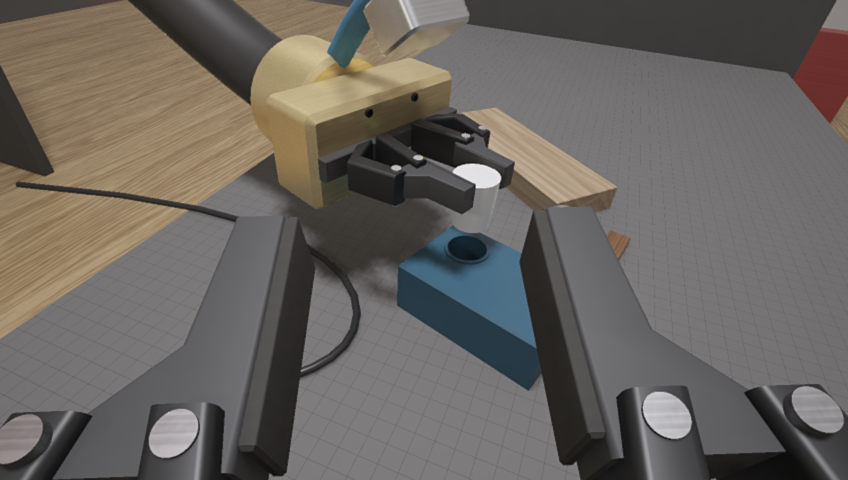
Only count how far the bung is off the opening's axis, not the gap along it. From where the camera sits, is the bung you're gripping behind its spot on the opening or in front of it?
In front
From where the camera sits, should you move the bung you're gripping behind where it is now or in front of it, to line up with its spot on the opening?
Behind
